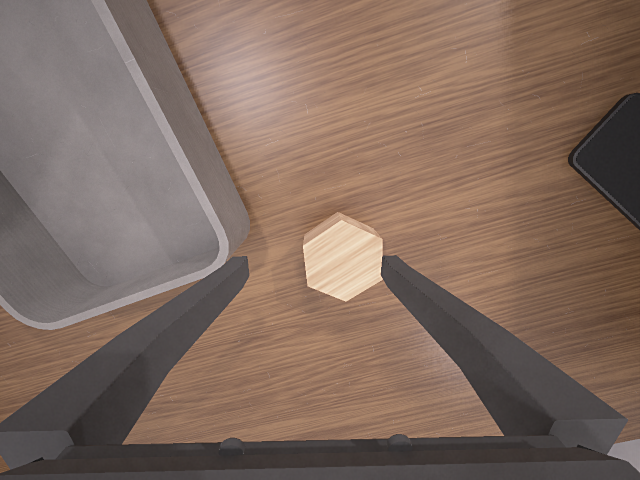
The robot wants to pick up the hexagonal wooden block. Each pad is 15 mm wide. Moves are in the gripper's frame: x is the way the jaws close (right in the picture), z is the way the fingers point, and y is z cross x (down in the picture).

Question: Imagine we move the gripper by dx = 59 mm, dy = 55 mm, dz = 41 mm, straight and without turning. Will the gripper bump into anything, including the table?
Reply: No.

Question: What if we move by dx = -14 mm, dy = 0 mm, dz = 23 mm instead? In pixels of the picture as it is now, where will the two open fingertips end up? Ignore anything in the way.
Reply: [238, 253] and [355, 252]

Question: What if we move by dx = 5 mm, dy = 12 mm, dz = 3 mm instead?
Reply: [257, 280] and [385, 279]
